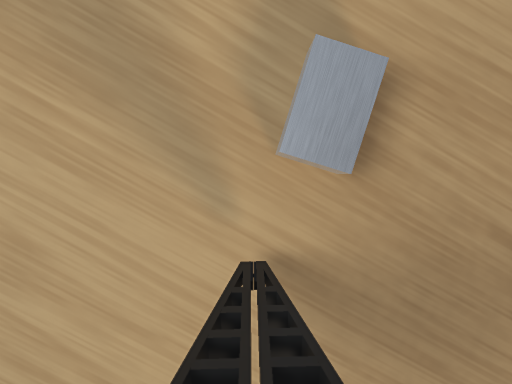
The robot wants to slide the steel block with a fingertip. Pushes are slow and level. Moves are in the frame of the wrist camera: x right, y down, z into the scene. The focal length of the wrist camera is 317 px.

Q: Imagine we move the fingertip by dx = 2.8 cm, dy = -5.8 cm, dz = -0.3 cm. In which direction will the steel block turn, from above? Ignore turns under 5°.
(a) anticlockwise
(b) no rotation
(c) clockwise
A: b
